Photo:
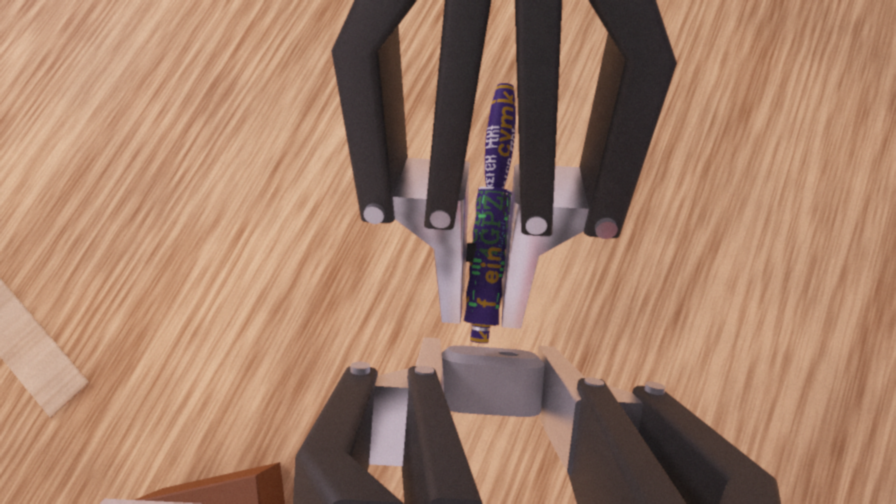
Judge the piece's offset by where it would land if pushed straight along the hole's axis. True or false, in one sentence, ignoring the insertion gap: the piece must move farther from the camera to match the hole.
True, it must move farther from the camera.
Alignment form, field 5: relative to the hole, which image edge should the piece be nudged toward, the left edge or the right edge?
Right edge
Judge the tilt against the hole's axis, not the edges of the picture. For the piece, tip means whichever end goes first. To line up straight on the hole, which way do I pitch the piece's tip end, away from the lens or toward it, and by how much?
Away from the lens, 2°
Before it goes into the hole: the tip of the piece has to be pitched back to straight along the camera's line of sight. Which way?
Away from the lens
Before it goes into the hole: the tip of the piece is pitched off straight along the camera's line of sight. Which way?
Toward the lens
